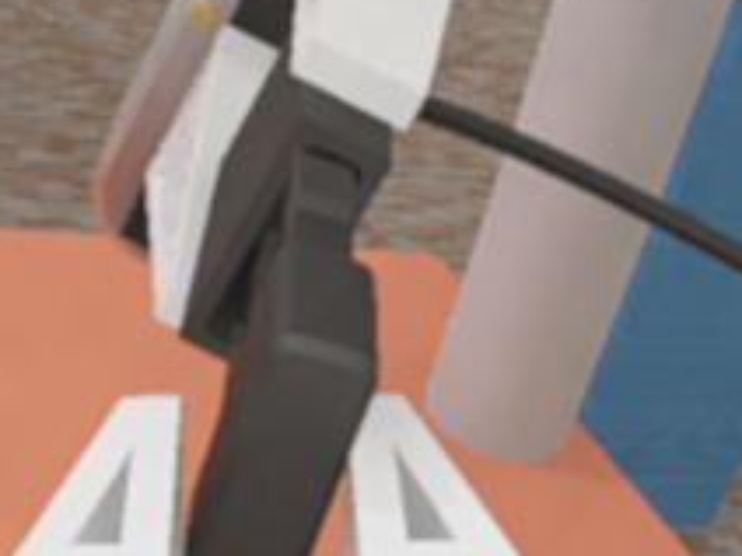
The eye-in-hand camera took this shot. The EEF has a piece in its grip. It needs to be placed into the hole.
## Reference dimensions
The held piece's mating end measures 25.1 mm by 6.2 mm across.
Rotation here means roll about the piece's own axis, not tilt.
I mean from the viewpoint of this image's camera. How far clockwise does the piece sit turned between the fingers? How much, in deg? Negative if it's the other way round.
18
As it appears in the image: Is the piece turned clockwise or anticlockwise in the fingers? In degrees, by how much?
Clockwise, 18°
